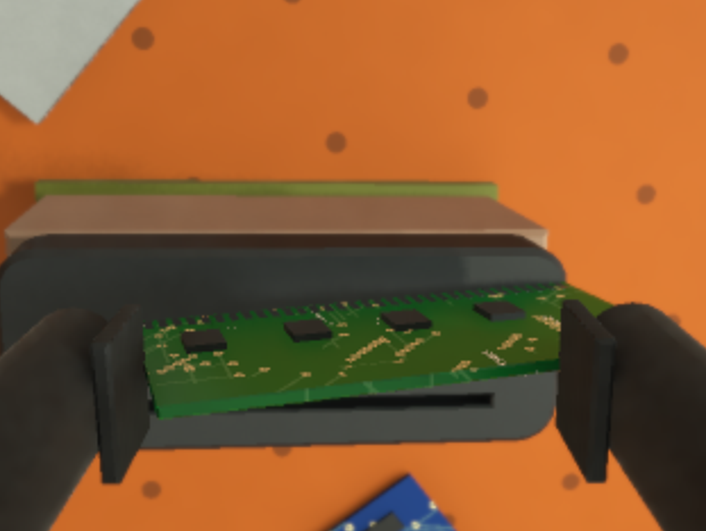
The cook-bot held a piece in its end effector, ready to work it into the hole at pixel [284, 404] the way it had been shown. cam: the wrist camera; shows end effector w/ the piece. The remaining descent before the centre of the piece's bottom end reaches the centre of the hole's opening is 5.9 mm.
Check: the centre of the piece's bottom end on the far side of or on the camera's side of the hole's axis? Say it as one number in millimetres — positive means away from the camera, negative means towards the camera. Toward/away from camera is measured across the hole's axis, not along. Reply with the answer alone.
-13.8
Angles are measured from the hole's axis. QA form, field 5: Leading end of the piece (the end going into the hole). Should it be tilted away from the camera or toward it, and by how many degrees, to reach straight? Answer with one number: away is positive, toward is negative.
3°
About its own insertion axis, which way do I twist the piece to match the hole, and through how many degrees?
Clockwise, through 2 degrees.
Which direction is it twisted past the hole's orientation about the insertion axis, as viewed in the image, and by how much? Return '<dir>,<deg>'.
counterclockwise,2
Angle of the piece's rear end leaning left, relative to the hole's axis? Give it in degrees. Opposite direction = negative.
-9
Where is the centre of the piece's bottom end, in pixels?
x=361, y=305
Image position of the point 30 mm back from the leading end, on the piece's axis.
x=440, y=371
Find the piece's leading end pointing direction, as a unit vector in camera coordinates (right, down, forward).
[-0.27, -0.25, 0.93]
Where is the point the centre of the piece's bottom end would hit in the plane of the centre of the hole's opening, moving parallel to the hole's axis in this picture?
x=356, y=295
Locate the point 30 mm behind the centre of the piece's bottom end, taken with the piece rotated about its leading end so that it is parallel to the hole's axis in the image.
x=398, y=373
